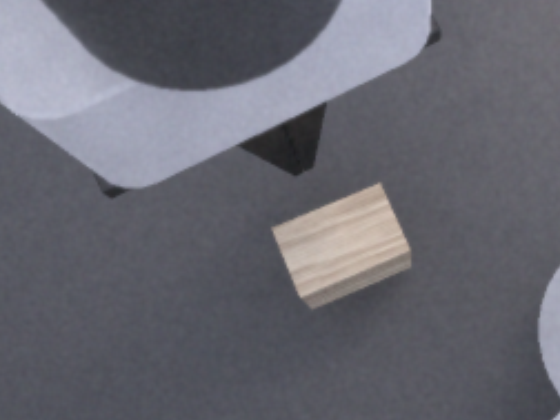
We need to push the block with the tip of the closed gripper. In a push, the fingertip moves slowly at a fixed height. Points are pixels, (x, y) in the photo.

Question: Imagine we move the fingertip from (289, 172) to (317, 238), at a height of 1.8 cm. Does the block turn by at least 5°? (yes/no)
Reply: yes
